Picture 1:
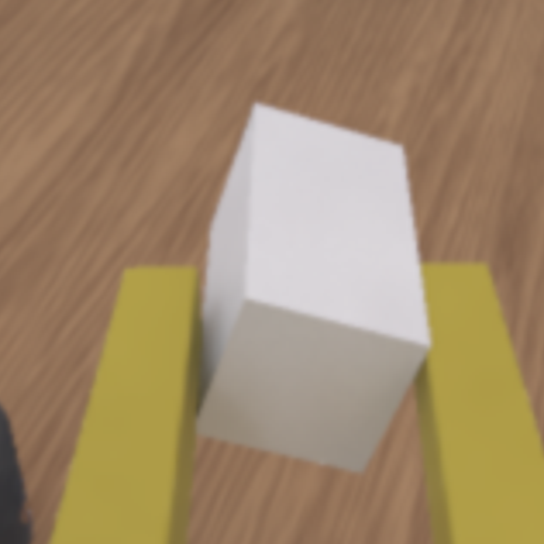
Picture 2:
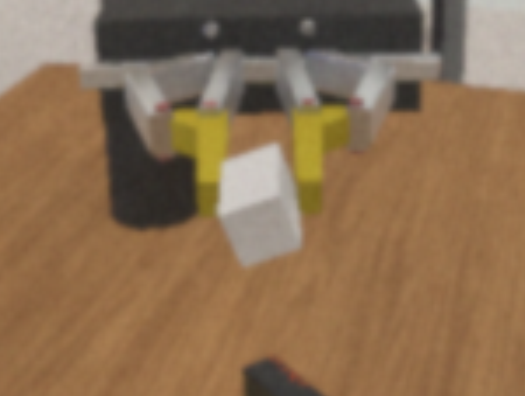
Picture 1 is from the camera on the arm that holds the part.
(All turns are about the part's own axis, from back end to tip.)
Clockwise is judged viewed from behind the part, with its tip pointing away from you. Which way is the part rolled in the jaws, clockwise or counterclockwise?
clockwise

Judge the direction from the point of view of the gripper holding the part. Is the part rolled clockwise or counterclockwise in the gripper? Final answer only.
clockwise
